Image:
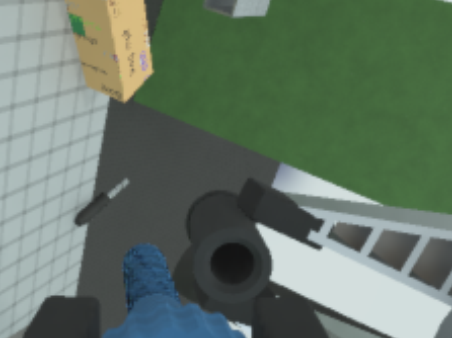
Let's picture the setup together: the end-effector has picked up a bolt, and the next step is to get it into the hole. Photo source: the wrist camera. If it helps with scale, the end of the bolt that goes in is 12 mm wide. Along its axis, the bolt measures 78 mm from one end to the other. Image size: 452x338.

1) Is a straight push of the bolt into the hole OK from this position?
No. Tilt the bolt's tail end 7° left, pivoting on its tip. Move the bolt 25 mm right and 3 mm farther from the camera. Then guide it straight in.
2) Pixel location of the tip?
[143, 263]
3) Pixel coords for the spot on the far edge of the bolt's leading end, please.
[145, 283]
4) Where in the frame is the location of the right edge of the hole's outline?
[255, 264]
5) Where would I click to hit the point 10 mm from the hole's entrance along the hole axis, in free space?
[236, 277]
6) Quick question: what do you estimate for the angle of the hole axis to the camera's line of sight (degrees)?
19
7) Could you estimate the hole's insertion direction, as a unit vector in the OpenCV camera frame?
[0.02, -0.20, 0.98]
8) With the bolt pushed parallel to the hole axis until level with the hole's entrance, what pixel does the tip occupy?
[144, 260]
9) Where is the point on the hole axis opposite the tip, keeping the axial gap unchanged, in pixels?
[233, 268]
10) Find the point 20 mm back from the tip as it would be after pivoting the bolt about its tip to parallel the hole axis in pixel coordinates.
[139, 288]
